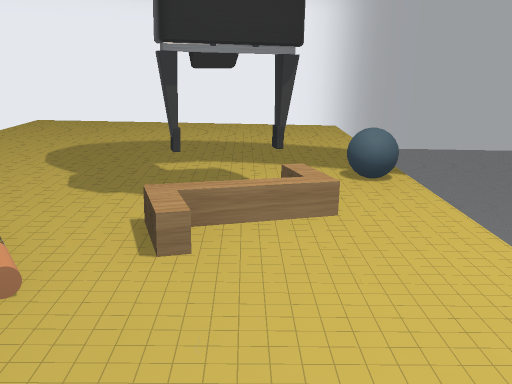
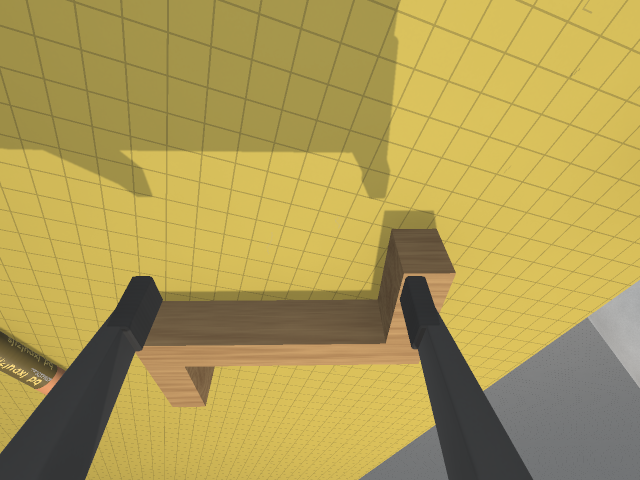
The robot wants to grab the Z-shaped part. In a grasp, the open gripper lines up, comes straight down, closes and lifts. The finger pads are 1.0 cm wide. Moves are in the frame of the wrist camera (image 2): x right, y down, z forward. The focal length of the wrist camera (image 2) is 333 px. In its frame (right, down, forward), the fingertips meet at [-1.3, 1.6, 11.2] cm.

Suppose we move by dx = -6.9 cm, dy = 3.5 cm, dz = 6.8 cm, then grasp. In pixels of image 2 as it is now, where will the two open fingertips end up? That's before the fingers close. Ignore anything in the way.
[90, 335] and [244, 334]

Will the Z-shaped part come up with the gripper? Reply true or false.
false
